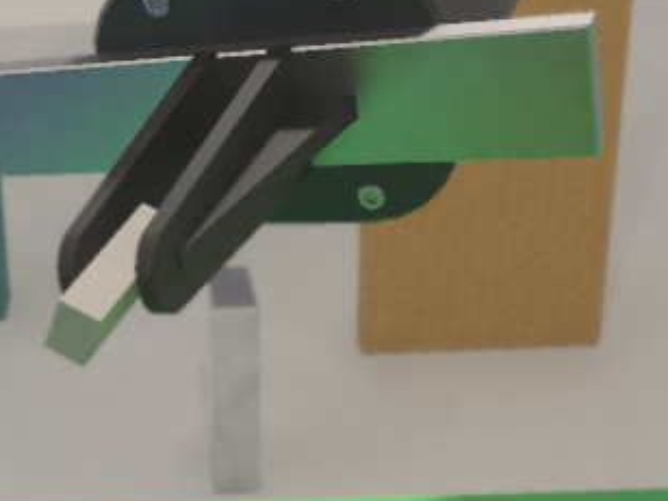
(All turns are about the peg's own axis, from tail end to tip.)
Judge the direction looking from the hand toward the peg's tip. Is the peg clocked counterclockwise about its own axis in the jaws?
Yes
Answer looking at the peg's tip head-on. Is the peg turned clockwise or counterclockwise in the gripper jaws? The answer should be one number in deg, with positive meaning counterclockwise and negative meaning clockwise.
-32
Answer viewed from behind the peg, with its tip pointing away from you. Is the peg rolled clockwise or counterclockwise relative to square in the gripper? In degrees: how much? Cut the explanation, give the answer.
Counterclockwise, 32°
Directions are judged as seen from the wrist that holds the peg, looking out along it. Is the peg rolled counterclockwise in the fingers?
Yes
